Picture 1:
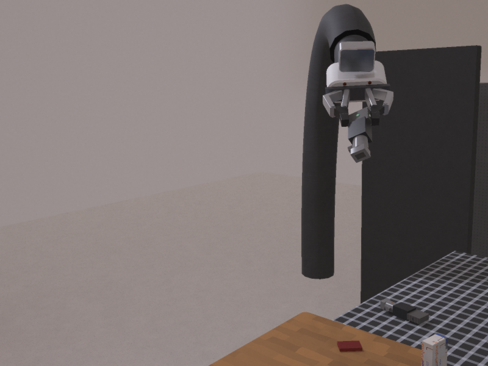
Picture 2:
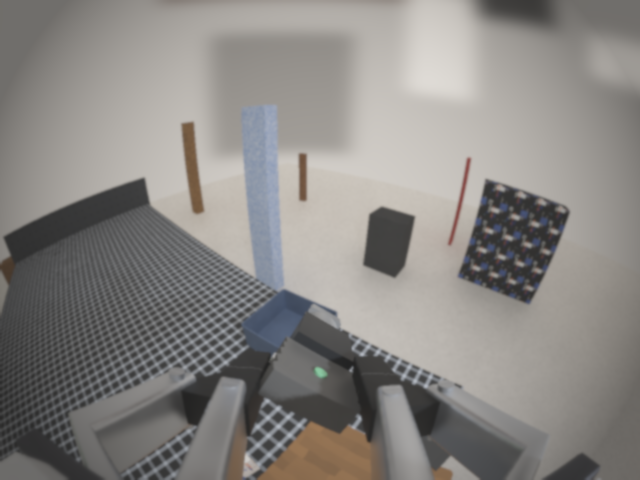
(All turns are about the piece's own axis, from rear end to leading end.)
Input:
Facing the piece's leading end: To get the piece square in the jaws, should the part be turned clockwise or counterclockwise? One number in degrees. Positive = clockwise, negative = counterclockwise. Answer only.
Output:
+28
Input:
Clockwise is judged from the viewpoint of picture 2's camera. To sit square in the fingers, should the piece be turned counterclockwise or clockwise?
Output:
Counterclockwise
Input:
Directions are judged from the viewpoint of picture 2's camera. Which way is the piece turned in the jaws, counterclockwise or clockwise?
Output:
Clockwise
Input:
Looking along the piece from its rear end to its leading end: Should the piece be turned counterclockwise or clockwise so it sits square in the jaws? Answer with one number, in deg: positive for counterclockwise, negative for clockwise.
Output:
+28
